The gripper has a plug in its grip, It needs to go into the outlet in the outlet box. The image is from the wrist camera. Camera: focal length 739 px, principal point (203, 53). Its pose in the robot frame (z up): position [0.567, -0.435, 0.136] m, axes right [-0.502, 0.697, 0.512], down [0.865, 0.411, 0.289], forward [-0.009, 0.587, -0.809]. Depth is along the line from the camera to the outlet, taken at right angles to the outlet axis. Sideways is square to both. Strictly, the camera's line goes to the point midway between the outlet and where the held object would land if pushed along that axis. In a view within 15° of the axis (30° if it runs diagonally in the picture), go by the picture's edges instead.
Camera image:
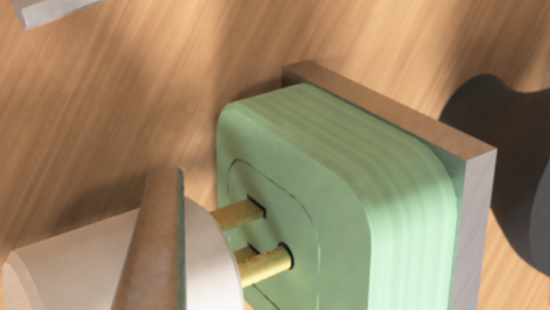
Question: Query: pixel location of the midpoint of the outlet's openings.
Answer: (269, 242)

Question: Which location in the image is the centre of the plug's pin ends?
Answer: (269, 242)

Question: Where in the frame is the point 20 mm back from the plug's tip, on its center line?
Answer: (190, 274)

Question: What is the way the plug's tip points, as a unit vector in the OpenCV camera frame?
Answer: [0.86, -0.20, 0.47]

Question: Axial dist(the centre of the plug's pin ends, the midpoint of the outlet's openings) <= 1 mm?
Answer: Yes

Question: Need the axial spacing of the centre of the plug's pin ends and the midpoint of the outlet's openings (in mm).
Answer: 0.2 mm

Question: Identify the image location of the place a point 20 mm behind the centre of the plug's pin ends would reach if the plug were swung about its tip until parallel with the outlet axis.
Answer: (190, 274)

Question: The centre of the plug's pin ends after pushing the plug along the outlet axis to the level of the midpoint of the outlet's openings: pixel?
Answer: (270, 242)

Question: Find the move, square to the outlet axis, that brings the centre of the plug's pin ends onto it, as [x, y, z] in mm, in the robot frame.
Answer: [0.0, 0.0, -0.3]

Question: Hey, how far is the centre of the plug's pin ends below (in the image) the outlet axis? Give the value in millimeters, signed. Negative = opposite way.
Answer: 0.2

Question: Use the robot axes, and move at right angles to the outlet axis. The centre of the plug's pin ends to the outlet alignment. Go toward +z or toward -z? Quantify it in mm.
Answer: -z, 0.3 mm

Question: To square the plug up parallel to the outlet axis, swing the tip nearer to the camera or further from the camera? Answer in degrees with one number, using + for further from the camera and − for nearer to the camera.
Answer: 0

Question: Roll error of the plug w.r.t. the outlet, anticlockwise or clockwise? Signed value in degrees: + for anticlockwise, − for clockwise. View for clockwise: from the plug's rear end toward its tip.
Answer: 0

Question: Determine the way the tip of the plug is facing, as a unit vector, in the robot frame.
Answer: [-0.61, 0.79, 0.00]
